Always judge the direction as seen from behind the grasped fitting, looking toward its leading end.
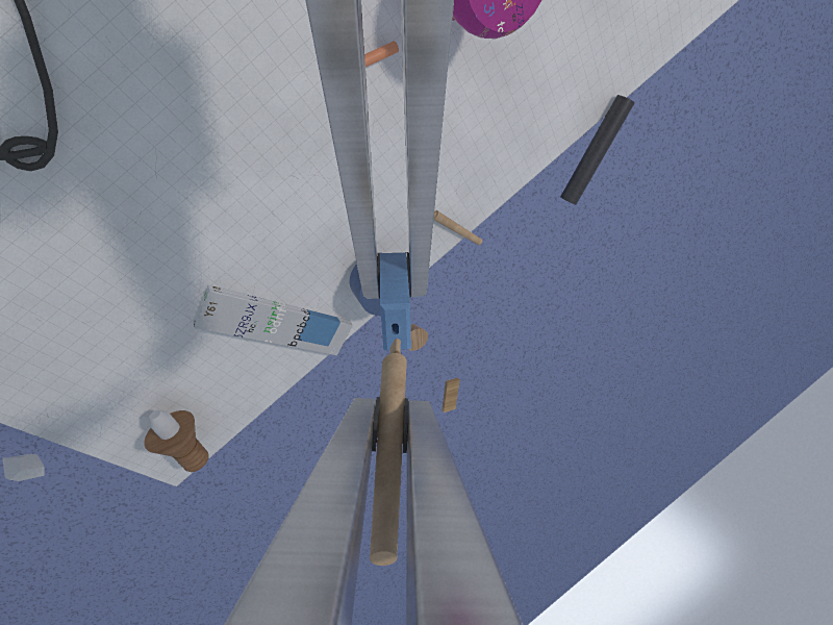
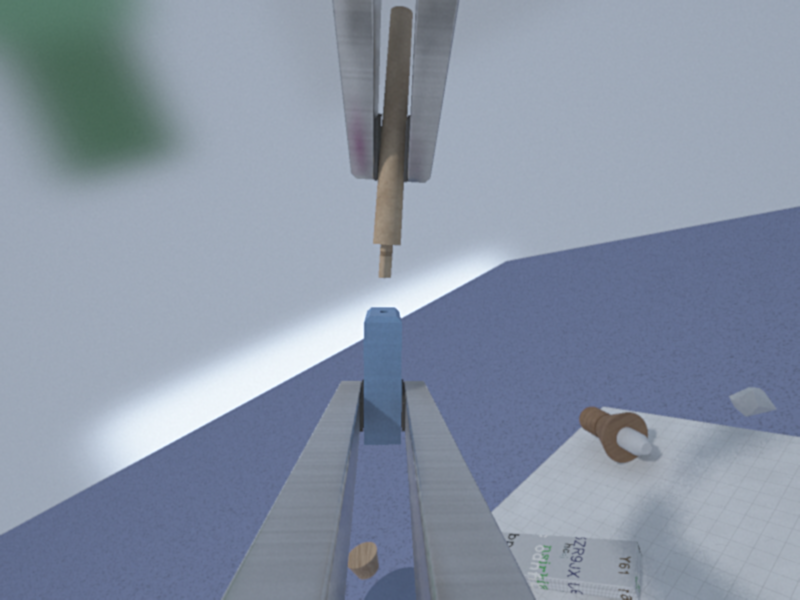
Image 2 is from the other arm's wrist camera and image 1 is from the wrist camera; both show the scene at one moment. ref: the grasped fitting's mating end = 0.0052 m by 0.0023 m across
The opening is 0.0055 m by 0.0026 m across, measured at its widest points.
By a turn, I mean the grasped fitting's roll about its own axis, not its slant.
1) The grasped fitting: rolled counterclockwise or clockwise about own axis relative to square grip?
clockwise

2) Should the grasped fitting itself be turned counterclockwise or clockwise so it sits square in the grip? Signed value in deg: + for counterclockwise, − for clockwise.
24.4
